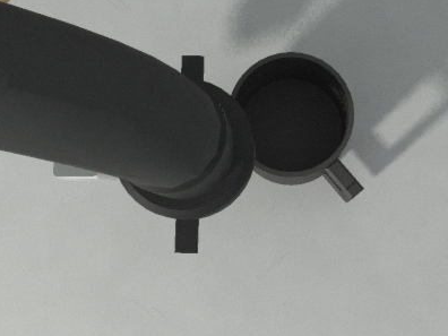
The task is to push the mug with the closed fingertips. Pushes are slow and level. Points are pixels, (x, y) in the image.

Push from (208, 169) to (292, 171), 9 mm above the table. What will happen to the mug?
It slides, and turns counterclockwise by about 25° (seen from above).
